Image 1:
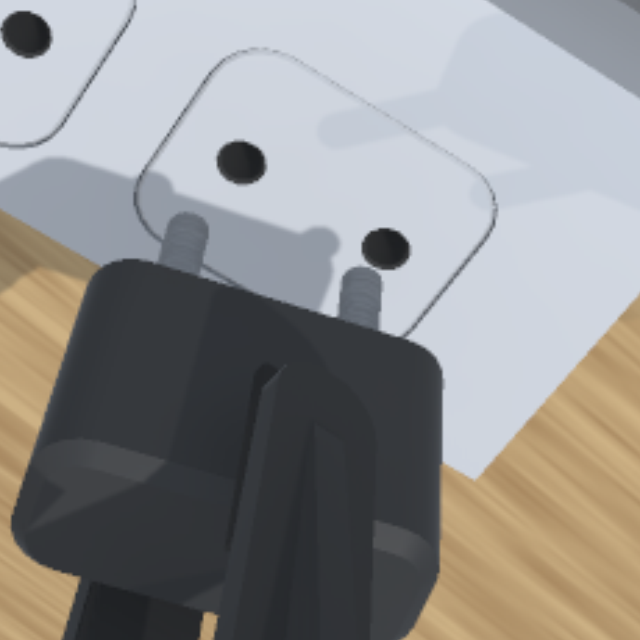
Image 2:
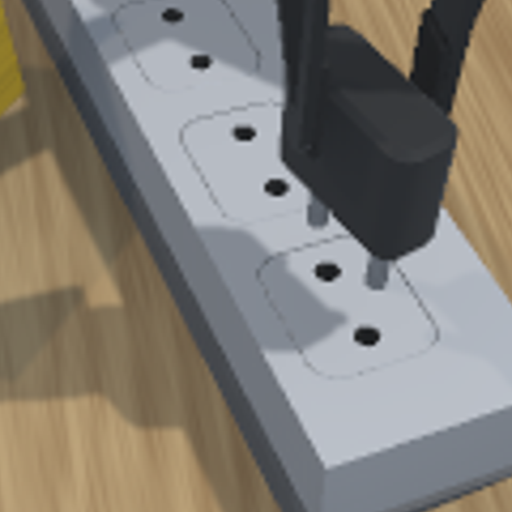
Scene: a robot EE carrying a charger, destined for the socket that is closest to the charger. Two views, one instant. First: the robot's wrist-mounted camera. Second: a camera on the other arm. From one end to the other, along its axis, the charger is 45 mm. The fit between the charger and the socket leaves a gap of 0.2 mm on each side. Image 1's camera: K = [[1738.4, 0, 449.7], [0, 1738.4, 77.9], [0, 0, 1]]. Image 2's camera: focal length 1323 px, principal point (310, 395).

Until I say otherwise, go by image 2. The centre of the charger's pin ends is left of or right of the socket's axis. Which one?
Left
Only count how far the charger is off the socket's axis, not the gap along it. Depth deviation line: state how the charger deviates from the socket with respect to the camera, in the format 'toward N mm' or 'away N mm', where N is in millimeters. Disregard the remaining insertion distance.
away 2.4 mm
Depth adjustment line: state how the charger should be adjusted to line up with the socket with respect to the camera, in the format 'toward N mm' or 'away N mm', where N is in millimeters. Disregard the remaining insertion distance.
toward 2.4 mm
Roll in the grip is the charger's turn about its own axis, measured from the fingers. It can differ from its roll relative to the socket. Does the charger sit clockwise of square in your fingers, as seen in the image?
No
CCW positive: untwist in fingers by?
-20°
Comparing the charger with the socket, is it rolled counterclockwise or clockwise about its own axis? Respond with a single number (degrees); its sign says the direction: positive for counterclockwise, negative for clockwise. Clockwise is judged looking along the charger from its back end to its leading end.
+13
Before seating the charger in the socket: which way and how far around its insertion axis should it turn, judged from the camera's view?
clockwise 13°
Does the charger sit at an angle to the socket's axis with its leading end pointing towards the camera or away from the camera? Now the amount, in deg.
Away, 3°
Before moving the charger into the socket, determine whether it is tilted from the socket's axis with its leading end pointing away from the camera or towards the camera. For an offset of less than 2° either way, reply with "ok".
Away
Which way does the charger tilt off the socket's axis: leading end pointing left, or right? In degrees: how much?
Left, 2°
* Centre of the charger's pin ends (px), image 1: (276, 253)
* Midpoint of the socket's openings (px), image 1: (314, 206)
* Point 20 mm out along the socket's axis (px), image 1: (287, 307)
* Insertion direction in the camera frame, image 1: [0.06, -0.45, 0.89]
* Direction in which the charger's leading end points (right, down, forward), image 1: [0.01, -0.48, 0.88]
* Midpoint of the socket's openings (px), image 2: (347, 303)
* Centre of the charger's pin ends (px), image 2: (345, 252)
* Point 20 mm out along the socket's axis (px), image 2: (355, 234)
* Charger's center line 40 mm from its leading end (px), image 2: (369, 103)
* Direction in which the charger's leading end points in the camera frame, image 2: [-0.08, 0.56, 0.83]
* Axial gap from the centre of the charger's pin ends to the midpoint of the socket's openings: 12.4 mm
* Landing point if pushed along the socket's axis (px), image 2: (341, 293)
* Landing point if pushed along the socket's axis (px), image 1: (293, 194)
